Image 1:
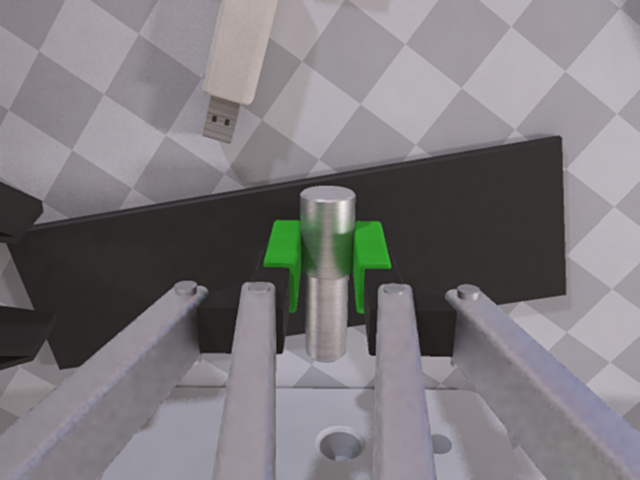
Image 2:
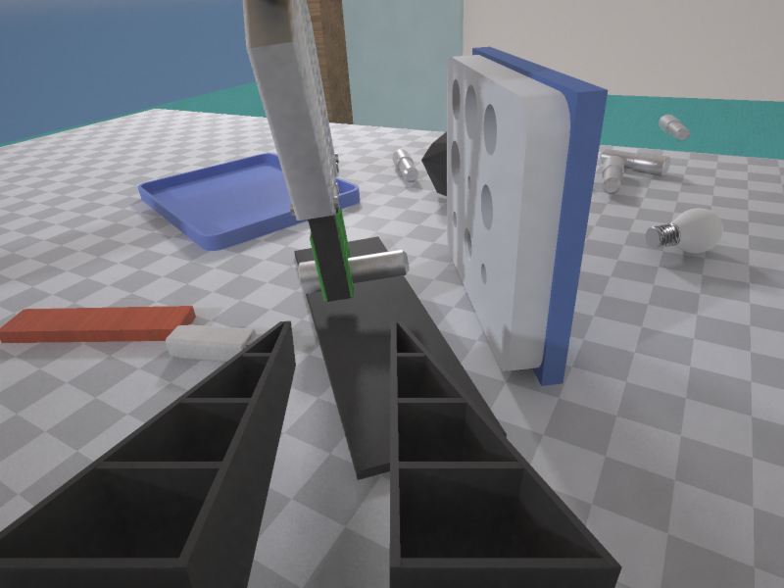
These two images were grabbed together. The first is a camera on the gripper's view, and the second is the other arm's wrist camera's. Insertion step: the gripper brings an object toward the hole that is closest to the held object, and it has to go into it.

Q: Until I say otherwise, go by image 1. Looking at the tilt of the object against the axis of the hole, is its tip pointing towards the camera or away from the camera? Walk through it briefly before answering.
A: If it were straight, the object would be seen about 55° from end-on
It's seen about 60° from end-on
Its rear end leans 60 - 55 = 5° away from the camera, so its tip points towards the camera
So: towards

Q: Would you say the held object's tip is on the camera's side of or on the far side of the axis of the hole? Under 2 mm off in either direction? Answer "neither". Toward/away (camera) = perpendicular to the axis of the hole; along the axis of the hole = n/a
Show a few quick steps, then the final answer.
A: Image 1: tip at (325, 355), hole at (340, 442)
Image 2: tip at (407, 261), hole at (467, 244)
Let g be the gap along the axis, d the offset away from image 1's camera, and s the offset to the right in image 1
s ≈ -4.6 mm
In image 1 it looks 24.0 mm out along the axis: 0.74 g + 0.67 d + 0.01 s = 24.0
In image 2 it looks 5.4 mm across the axis (down is positive): 0.89 d - 0.45 s = 5.4
Solving: g = 29.1 mm, d = 3.7 mm
So: far side

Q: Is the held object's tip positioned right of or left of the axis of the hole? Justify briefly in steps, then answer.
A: Tip at (325, 355), hole at (340, 442)
Gap along the axis ≈ 29.0 mm
Pushed straight in, it lands at (325, 433)
Its miss has a component of 14.8 px left
Scale that way ≈ 3.26 px/mm
Offset = 14.8 / 3.26 = 4.5 mm
So: left

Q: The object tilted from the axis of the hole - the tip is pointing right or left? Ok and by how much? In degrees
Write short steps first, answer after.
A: Tip at (325, 355)
30 mm back along its center line: (327, 259)
If it were straight, that would be at (326, 263)
The difference has a component of 0.8 px right
At about 3.66 px/mm, that's 0.8 / 3.66 = 0.2 mm
Its rear end leans asin(0.2 / 30) = 0° that way
So: 0°
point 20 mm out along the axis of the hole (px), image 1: (341, 389)
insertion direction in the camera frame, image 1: [0.00, 0.91, 0.41]
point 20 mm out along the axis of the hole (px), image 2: (425, 248)
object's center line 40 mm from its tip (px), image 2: (321, 275)
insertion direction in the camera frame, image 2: [0.99, -0.10, 0.06]
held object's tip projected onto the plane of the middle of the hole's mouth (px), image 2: (469, 255)
